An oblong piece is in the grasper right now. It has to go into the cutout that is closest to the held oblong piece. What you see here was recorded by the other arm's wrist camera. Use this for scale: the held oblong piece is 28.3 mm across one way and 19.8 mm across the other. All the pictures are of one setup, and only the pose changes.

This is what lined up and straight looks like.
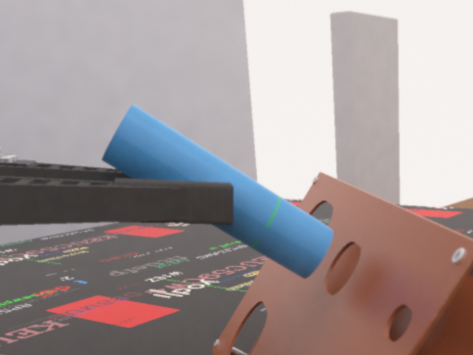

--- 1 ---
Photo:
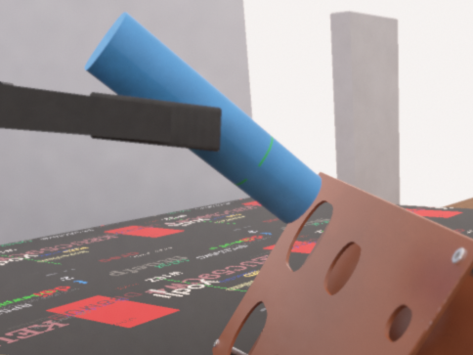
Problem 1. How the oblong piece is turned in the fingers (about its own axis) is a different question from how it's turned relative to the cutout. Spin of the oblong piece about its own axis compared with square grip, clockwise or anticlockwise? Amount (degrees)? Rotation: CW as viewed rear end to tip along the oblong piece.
Anticlockwise, 1°
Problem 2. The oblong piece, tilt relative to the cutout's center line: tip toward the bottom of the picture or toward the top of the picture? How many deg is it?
Down, 6°
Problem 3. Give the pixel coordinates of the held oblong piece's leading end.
[297, 196]
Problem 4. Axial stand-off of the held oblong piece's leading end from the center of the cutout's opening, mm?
27.0 mm

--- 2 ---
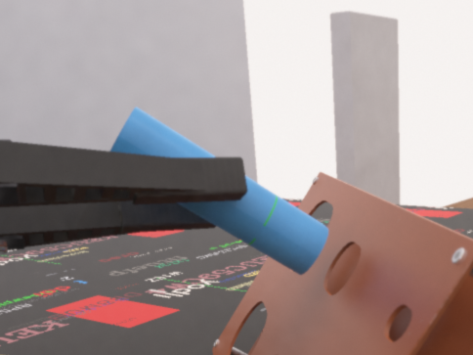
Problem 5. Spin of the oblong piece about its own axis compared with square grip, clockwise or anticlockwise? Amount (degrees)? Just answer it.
Clockwise, 26°
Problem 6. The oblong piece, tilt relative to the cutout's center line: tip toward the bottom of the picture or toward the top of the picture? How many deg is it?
0°
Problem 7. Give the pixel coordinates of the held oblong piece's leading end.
[311, 249]
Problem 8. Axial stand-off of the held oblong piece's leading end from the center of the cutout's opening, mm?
10.9 mm

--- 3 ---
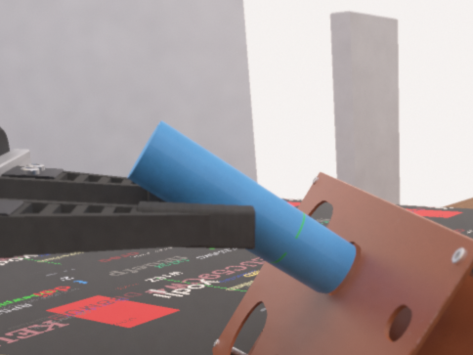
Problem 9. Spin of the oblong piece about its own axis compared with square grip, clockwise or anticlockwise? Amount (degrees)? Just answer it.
Anticlockwise, 19°
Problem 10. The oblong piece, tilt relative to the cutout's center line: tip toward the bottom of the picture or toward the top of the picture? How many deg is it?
Down, 1°
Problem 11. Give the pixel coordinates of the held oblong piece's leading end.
[334, 269]
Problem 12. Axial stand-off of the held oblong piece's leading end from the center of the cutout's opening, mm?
2.5 mm

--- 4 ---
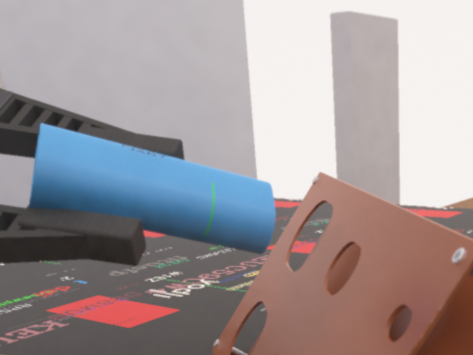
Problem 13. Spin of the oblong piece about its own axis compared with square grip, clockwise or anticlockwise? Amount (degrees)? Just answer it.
0°
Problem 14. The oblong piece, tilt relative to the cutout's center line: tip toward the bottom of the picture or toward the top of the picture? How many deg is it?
Up, 18°
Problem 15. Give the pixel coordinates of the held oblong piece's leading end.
[263, 217]
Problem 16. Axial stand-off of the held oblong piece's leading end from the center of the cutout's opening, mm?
31.7 mm

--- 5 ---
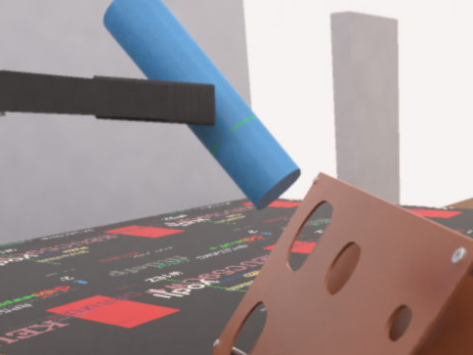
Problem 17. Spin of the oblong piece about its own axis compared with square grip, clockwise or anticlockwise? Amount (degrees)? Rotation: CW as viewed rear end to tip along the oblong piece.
Anticlockwise, 1°
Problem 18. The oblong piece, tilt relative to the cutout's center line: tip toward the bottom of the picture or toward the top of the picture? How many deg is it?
Down, 19°
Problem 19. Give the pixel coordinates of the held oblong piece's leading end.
[278, 190]
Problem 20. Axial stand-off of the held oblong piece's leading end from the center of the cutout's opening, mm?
33.8 mm

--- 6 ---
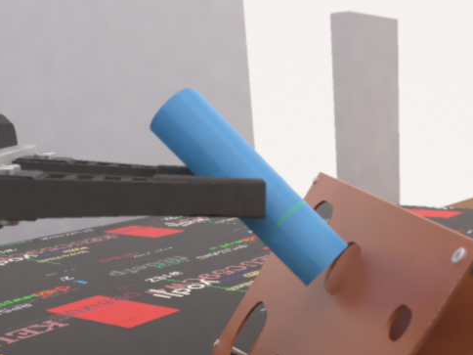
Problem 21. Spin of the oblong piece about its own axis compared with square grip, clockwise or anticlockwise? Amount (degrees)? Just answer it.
Clockwise, 9°
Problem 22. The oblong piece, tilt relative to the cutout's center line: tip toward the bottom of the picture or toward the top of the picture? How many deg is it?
Down, 14°
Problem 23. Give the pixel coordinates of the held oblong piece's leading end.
[327, 265]
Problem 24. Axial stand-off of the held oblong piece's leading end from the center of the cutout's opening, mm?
5.0 mm

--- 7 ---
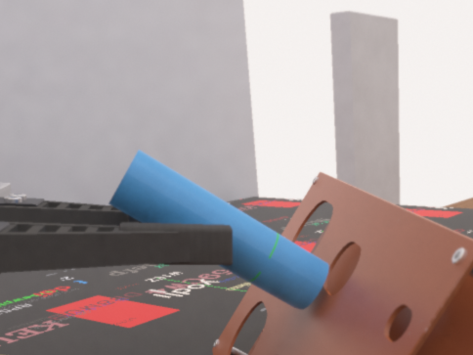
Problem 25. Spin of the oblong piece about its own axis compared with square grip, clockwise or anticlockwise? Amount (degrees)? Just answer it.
Anticlockwise, 13°
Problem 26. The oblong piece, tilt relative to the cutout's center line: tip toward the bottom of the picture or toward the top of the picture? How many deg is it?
0°
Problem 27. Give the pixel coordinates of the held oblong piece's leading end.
[310, 285]
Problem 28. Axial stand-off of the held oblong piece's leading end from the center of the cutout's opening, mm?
4.0 mm
